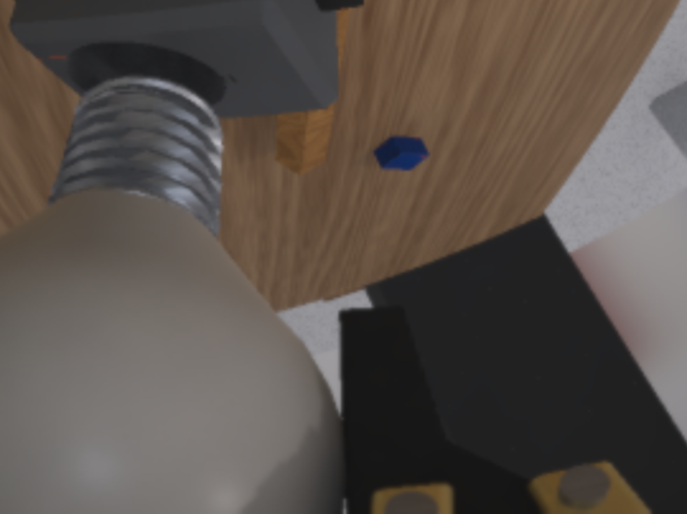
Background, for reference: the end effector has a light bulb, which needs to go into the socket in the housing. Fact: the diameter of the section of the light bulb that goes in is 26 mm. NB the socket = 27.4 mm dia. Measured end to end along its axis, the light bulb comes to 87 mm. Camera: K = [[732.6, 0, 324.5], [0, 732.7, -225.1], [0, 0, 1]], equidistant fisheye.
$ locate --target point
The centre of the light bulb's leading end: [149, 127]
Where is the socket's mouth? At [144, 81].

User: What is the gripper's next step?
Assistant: Swing the light bulb's rear end 2° to the right and 23° away from the viewer, pivoting on its leading end. Shift the light bulb 1.9 mm to the left and 5.6 mm toward the viewer. Then slide it straight in.
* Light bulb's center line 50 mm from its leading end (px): [107, 388]
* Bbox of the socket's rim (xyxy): [65, 41, 225, 113]
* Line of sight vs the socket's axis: 65°
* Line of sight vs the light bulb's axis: 46°
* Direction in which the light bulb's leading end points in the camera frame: [-0.07, -0.29, 0.95]
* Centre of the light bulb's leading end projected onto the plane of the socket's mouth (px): [153, 95]
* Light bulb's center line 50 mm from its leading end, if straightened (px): [118, 416]
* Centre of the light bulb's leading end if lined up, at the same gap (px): [139, 113]
